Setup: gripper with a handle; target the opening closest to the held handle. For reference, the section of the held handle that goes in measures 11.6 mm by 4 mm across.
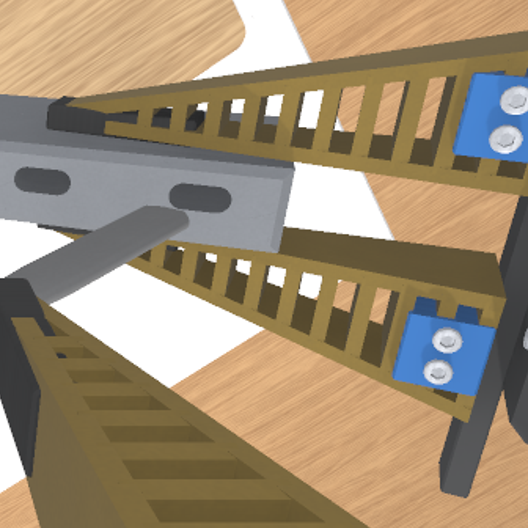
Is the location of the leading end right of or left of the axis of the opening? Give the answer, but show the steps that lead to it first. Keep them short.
Leading end at (172, 213), opening at (199, 198)
Gap along the axis ≈ 16.4 mm
Pushed straight in, it lands at (175, 193)
Its miss has a component of 24.8 px left
Scale that way ≈ 4.42 px/mm
Offset = 24.8 / 4.42 = 5.6 mm
Answer: Left
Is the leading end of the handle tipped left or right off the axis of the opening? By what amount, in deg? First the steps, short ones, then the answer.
Leading end at (172, 213)
50 mm back along its center line: (59, 273)
If it were straight, that would be at (158, 295)
The difference has a component of 101.7 px left
At about 5.58 px/mm, that's 101.7 / 5.58 = 18.2 mm
Its tail end leans asin(18.2 / 50) = 21° that way, so its leading end points right
Answer: Right, 21°
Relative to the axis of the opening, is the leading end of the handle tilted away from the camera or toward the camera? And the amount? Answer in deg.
Away, 1°
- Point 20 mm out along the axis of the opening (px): (197, 223)
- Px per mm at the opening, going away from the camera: 4.0
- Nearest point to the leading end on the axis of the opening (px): (197, 218)
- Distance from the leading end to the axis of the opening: 5.6 mm
